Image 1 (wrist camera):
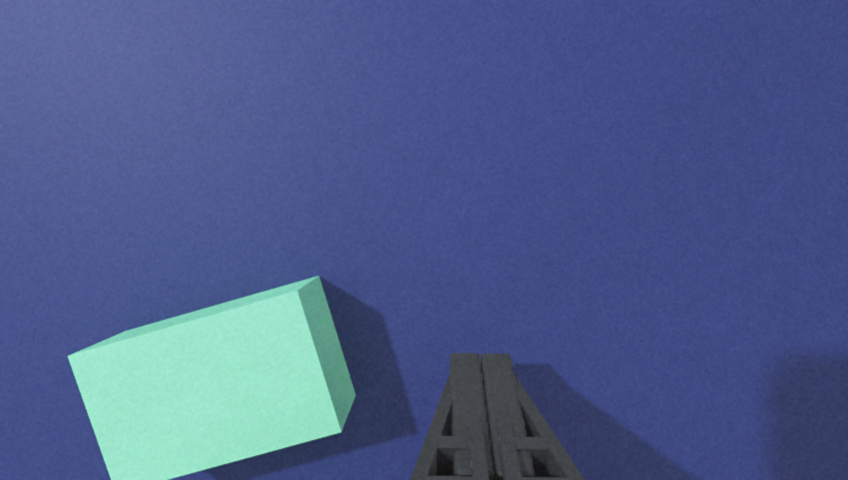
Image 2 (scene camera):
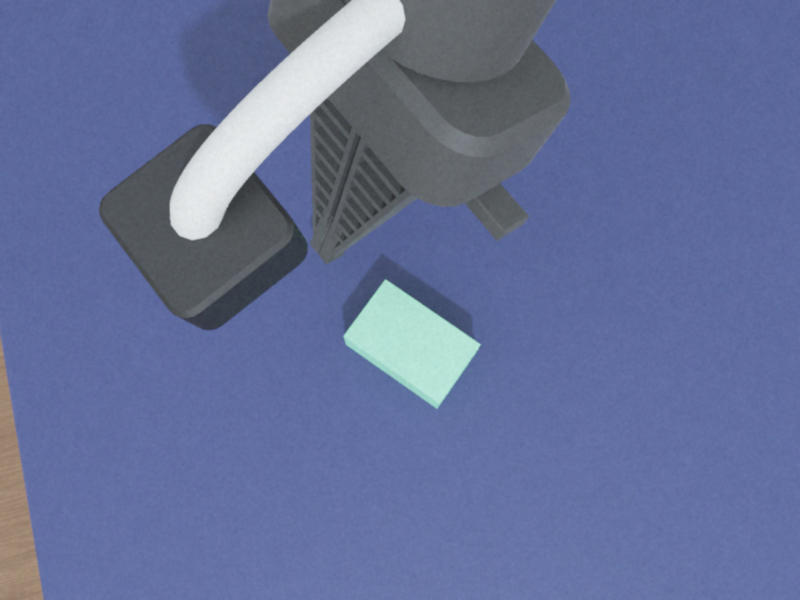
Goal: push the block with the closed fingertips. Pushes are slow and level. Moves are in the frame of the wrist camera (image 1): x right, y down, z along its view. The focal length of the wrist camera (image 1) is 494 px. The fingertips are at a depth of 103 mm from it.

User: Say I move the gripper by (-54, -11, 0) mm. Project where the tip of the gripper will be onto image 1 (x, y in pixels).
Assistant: (218, 318)

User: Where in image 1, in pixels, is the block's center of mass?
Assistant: (224, 377)

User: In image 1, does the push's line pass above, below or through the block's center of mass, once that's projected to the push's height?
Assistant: Above it

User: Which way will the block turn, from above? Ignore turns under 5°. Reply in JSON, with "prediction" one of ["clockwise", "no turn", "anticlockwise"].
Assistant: {"prediction": "anticlockwise"}
